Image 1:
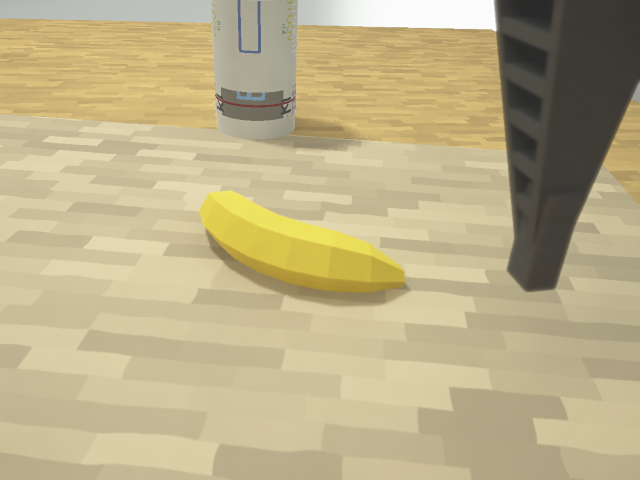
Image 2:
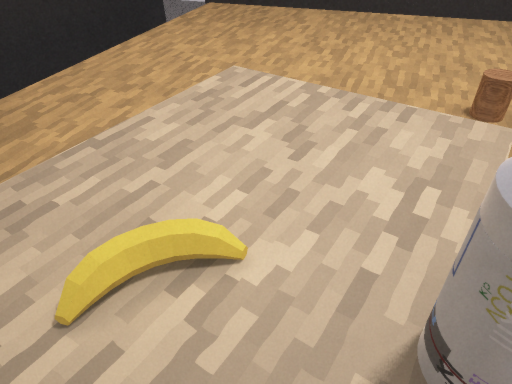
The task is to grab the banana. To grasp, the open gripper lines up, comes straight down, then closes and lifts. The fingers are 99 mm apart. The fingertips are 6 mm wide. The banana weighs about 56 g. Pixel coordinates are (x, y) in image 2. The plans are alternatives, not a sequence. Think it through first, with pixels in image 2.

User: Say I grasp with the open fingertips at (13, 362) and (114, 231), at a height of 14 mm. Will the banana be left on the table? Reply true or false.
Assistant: Way in: clear.
The fingers overlap it by 10 mm from their tips.
They only catch its edge, so the first finger pushes it aside.
Answer: true

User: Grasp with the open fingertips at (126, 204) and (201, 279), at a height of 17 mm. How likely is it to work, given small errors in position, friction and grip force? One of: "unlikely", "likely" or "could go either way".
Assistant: Way in: clear.
The fingers overlap it by 10 mm from their tips.
They meet a corner or a slope.
That's too steep for friction to hold.
Answer: unlikely
